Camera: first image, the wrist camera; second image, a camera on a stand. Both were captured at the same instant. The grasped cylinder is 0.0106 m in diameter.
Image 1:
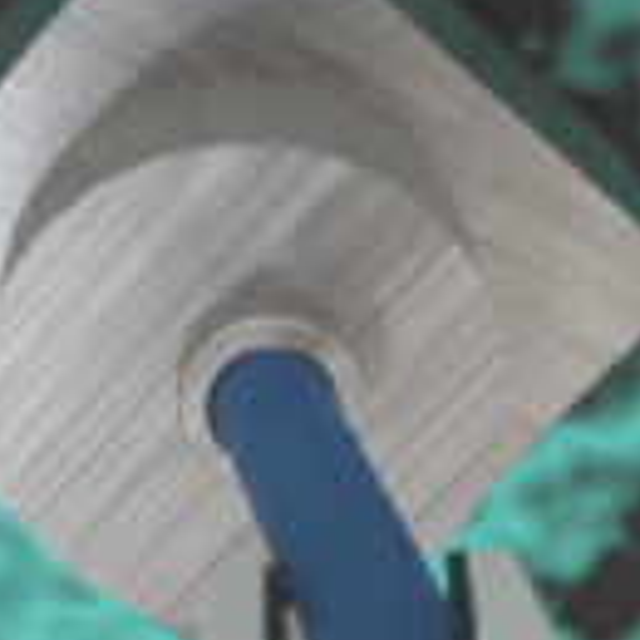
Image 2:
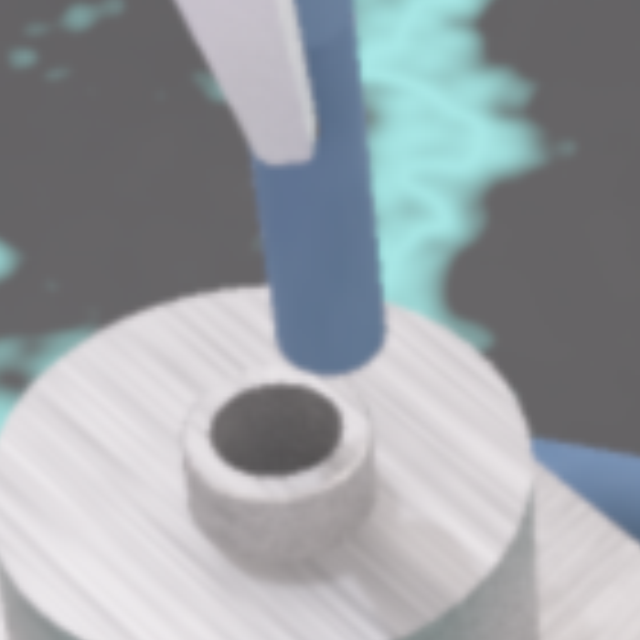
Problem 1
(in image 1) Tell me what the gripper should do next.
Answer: Tilt the grasped cylinder's back end 8° left, pivoting on its tip. Move the grasped cylinder 6 mm farther from the camera. Then guide it straight in.
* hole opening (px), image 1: (272, 408)
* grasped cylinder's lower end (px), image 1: (271, 404)
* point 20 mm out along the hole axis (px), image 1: (280, 498)
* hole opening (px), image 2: (276, 429)
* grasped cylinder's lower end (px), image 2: (331, 332)
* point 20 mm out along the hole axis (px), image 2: (261, 276)
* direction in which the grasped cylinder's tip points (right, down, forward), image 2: [0.02, 0.64, 0.77]
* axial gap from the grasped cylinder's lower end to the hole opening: 13 mm
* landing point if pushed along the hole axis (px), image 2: (339, 430)
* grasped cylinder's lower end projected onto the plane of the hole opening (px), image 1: (266, 349)
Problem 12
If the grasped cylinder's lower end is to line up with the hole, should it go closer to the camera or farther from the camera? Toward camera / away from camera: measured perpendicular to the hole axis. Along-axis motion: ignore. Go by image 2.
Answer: farther
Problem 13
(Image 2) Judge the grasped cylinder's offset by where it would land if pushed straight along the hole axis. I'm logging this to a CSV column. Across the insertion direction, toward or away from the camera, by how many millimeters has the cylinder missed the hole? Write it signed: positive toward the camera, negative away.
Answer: 1
